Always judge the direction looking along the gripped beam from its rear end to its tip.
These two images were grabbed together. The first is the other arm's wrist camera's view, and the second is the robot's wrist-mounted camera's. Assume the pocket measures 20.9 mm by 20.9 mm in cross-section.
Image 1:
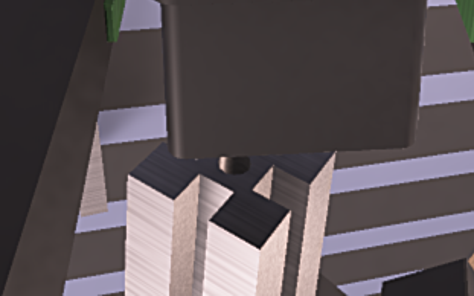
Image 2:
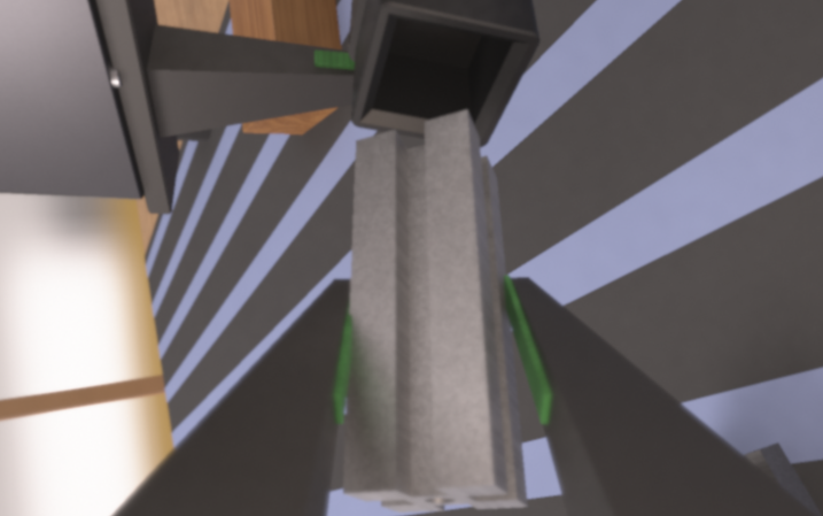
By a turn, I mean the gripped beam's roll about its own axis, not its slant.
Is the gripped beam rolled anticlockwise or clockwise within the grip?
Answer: anticlockwise
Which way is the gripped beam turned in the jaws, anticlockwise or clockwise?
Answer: anticlockwise
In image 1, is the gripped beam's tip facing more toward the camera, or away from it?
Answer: toward
